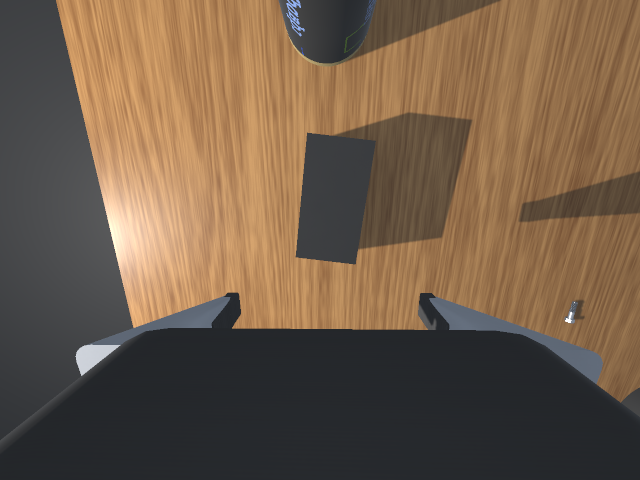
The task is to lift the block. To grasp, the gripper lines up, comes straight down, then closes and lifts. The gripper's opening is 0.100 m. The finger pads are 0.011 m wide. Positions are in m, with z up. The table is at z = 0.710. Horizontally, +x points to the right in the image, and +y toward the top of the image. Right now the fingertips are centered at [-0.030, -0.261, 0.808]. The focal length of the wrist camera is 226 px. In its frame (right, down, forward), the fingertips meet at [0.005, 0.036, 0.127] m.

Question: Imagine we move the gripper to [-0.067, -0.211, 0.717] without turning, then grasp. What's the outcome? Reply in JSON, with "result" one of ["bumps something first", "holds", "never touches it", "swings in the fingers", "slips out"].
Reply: {"result": "bumps something first"}

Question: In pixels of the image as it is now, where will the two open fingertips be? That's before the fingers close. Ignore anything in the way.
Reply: [232, 201] and [342, 200]

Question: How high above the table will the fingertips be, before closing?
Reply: 0.007 m

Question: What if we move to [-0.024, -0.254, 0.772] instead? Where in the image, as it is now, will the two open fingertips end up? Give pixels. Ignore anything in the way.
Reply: [265, 269] and [407, 269]

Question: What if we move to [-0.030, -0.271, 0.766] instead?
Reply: [261, 287] and [395, 287]

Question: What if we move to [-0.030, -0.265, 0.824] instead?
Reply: [228, 327] and [430, 329]
